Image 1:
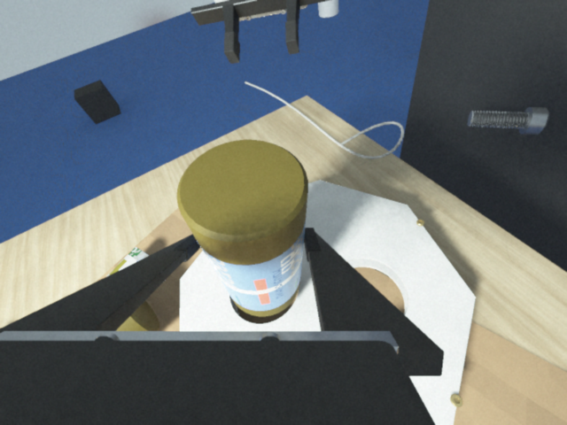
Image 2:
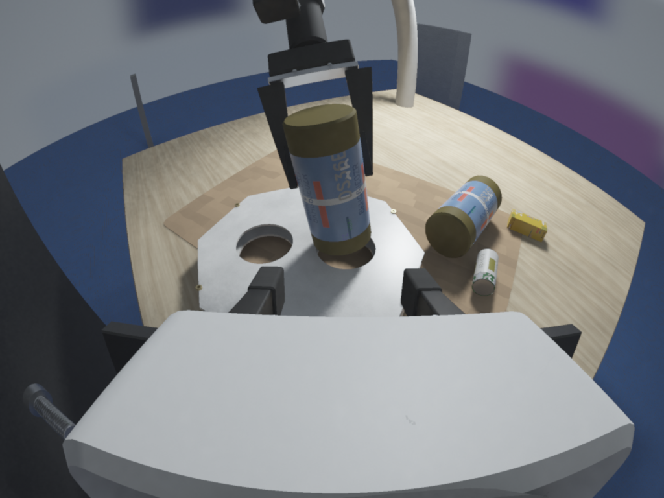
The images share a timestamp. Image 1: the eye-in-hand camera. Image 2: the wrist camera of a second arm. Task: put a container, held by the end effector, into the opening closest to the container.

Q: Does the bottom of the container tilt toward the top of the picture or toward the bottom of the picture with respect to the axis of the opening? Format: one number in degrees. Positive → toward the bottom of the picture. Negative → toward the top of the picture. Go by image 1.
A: -4
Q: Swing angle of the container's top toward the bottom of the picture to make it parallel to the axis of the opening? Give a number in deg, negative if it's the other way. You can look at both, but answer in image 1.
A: -4
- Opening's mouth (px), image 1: [263, 286]
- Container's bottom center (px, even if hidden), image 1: [264, 279]
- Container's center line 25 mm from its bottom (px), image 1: [262, 267]
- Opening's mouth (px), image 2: [345, 246]
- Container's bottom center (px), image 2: [342, 236]
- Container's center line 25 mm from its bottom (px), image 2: [338, 216]
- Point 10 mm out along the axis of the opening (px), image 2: [346, 239]
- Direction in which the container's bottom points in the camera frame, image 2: [0.16, 0.74, 0.65]
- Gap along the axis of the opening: 14.1 mm
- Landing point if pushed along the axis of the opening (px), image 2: [341, 246]
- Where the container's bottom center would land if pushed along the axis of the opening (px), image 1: [268, 285]
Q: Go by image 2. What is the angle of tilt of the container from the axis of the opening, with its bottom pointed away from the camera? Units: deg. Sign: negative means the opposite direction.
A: -2
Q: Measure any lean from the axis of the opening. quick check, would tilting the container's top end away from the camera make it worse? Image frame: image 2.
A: yes
